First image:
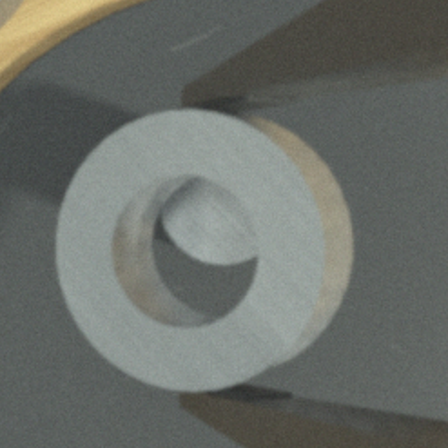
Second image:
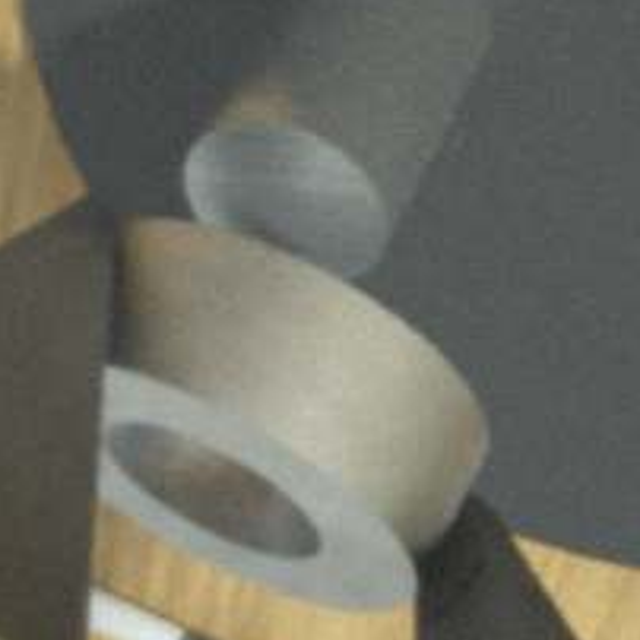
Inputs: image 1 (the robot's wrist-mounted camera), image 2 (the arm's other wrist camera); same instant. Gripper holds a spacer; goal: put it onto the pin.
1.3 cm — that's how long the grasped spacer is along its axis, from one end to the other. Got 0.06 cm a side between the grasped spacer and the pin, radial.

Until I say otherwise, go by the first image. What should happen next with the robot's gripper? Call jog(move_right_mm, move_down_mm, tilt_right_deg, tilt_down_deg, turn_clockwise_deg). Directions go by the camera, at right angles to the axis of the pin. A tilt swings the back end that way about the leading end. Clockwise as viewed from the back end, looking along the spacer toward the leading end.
jog(0.0, -6.0, 17, -4, 0)
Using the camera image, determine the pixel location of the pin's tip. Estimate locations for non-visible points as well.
x=223, y=201
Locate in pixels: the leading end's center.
x=219, y=244
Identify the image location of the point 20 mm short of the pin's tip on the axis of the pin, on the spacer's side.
x=217, y=195
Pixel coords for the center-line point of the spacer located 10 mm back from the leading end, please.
x=191, y=249
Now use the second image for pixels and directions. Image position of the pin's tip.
x=284, y=205
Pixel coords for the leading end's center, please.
x=288, y=351
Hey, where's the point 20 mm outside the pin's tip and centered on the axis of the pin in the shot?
x=187, y=377
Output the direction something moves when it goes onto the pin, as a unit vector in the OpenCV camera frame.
[0.38, -0.67, 0.64]
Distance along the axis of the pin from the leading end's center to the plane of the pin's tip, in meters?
0.012 m
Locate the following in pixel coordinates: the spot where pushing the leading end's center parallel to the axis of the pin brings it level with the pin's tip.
x=341, y=251
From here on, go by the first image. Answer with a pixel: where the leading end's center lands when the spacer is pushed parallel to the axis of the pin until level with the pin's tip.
x=222, y=245
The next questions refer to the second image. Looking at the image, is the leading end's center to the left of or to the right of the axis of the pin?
Right
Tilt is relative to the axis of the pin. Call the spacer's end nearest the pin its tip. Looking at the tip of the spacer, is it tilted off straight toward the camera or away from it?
Toward
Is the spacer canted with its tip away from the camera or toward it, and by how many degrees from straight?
Tip toward the camera, 17°
